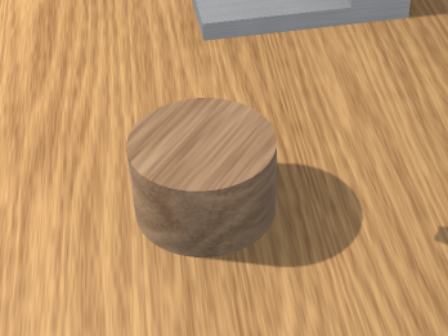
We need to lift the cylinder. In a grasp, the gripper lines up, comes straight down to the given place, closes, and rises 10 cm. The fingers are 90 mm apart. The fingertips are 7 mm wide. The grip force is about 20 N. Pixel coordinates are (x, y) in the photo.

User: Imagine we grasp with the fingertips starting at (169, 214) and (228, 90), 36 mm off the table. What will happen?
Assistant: It's held firmly, and lifts cleanly.
